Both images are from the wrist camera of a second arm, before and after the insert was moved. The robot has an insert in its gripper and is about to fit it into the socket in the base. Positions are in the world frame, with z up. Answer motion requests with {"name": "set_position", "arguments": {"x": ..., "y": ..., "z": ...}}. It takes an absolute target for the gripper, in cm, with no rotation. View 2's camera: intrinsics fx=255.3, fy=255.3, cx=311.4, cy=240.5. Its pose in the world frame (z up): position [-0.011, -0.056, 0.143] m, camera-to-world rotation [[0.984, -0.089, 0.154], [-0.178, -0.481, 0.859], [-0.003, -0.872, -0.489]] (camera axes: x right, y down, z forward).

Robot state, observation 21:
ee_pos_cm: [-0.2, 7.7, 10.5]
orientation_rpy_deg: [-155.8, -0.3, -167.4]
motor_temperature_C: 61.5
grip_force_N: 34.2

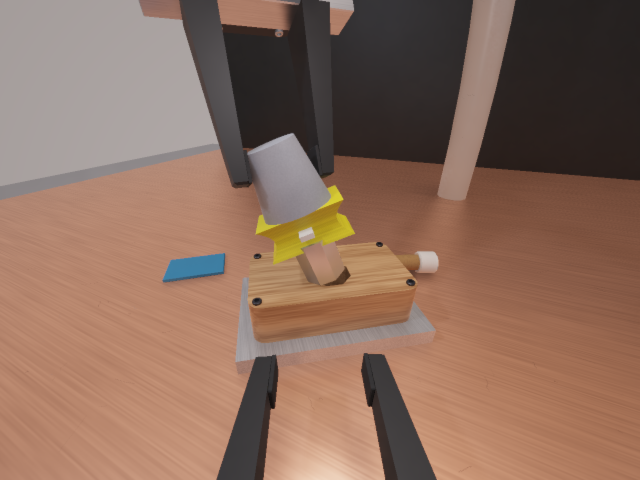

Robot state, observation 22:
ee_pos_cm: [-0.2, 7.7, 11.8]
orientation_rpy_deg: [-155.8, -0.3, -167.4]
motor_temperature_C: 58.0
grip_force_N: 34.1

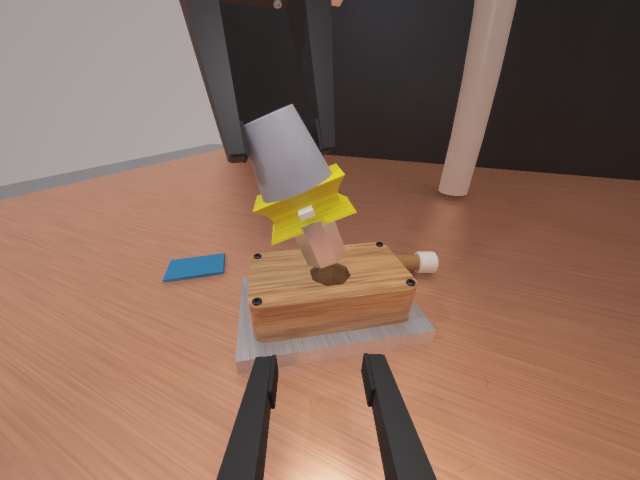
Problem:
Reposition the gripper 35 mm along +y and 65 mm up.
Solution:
{"name": "set_position", "arguments": {"x": -0.2, "y": 11.2, "z": 18.3}}
